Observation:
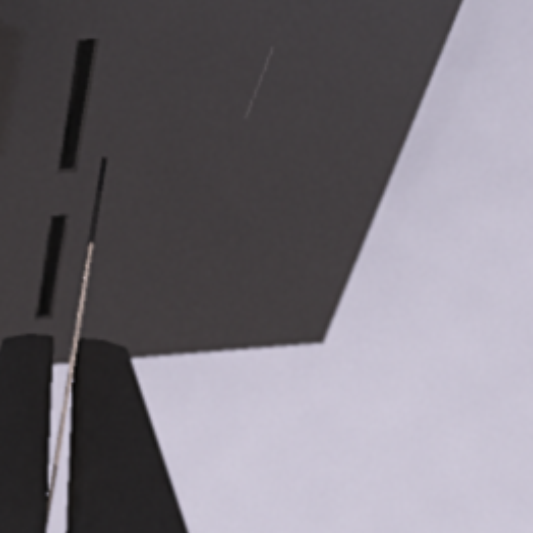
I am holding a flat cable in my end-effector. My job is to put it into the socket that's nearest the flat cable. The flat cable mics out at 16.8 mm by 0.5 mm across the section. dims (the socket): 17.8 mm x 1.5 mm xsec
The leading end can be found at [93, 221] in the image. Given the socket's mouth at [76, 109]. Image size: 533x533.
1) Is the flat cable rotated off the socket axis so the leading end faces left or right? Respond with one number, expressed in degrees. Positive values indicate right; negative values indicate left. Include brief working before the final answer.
Leading end at [93, 221]
30 mm back along its center line: [50, 494]
If it were straight, that would be at [155, 508]
The difference has a component of 98.2 px left
At about 12.25 px/mm, that's 98.2 / 12.25 = 8.0 mm
Its rear end leans asin(8.0 / 30) = 15° that way, so its leading end points right
=> +15
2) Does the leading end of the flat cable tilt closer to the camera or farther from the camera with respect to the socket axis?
Farther
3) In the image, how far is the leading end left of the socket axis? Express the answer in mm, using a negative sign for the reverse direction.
+0.6
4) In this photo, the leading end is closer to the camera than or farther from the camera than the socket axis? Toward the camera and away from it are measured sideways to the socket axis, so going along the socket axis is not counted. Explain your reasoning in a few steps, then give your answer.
Leading end at [93, 221], socket at [76, 109]
Gap along the axis ≈ 11.2 mm
Pushed straight in, it lands at [74, 128]
Its miss has a component of 18.0 px farther from the camera
Scale that way ≈ 6.95 px/mm
Offset = 18.0 / 6.95 = 2.6 mm
=> Farther
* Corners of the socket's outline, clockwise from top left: [79, 41], [95, 41], [74, 170], [59, 171]
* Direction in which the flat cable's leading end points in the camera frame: [0.16, -0.80, 0.58]
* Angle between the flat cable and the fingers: 6°
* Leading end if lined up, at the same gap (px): [97, 202]
